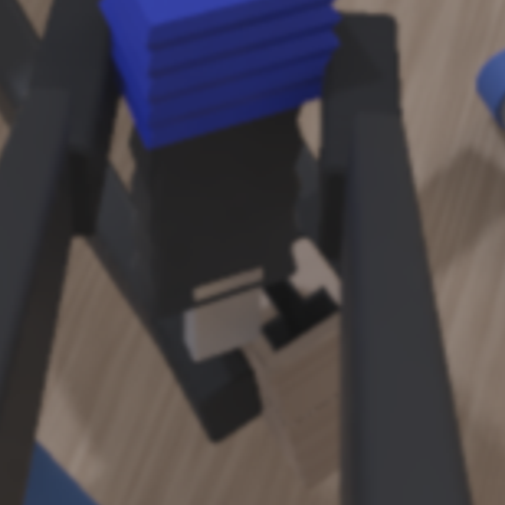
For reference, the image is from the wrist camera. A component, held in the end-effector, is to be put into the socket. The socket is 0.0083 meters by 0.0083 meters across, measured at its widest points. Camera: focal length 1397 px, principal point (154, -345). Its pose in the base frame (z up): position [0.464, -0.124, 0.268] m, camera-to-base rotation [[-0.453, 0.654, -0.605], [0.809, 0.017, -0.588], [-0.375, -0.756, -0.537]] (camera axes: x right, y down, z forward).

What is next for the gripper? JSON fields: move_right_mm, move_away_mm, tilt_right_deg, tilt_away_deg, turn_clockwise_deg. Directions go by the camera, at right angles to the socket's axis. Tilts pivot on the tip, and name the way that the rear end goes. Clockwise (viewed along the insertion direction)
{"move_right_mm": 9.0, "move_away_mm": 0.4, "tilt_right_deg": -13, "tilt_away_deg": 0, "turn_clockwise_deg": -6}
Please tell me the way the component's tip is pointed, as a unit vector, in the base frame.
[0.31, -0.24, -0.92]
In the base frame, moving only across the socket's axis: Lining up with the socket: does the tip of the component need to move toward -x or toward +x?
-x
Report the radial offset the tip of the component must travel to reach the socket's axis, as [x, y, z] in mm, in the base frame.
[-6.4, 6.2, -1.5]
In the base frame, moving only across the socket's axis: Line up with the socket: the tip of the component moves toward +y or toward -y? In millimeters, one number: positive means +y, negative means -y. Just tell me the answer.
6.2
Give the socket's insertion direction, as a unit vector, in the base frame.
[0.15, -0.08, -0.98]
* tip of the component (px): (213, 323)
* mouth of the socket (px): (288, 302)
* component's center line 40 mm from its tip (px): (216, 60)
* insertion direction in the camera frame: [0.23, 0.84, 0.48]
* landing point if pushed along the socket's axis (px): (216, 331)
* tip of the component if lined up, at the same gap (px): (285, 293)
